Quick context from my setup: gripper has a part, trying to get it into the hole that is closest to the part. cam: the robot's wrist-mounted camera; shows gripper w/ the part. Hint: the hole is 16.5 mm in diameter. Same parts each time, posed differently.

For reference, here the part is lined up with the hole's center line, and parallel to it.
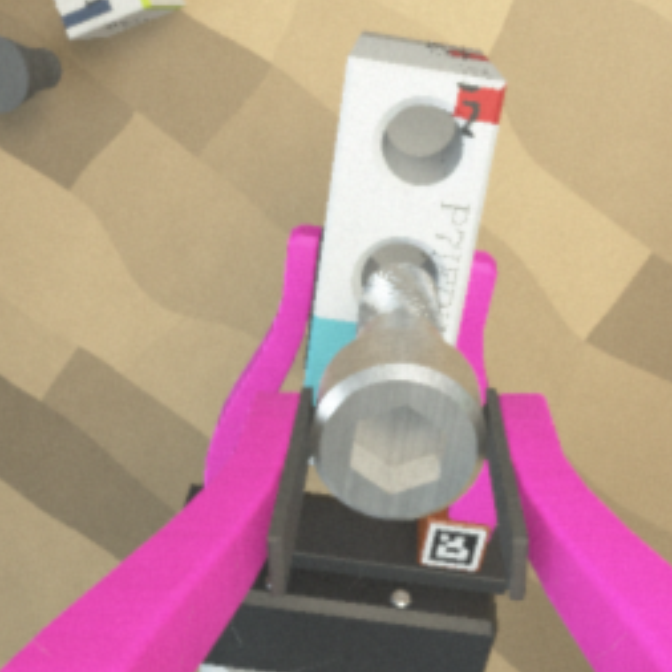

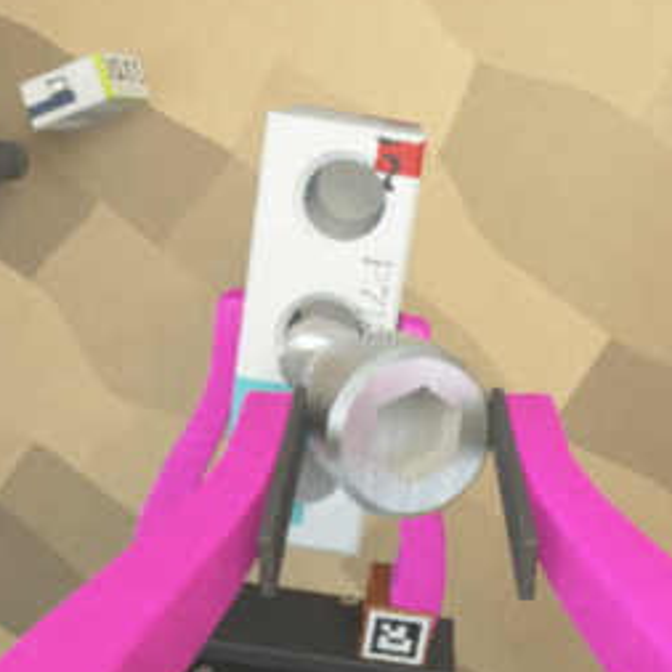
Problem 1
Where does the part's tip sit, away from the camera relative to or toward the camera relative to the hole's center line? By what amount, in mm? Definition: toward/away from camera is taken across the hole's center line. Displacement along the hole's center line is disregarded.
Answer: Away, 1.8 mm

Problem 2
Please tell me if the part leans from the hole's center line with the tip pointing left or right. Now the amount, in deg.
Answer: Left, 17°

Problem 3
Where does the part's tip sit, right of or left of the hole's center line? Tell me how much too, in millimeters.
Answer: Left, 0.7 mm

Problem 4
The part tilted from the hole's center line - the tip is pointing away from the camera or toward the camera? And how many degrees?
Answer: Away, 11°

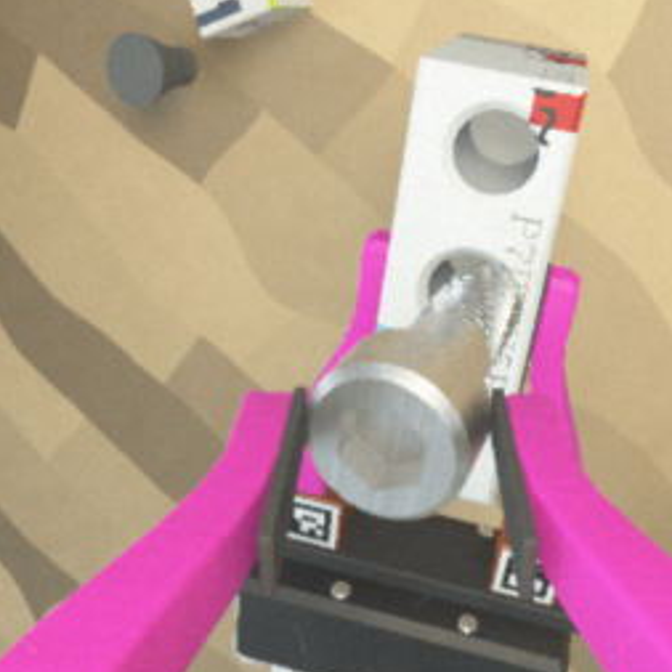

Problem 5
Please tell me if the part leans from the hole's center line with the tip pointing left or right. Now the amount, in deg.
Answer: Right, 8°

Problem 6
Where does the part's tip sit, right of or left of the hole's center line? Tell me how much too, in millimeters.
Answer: Right, 3.5 mm

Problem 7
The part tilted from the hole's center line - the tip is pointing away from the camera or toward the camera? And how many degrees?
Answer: Toward, 3°
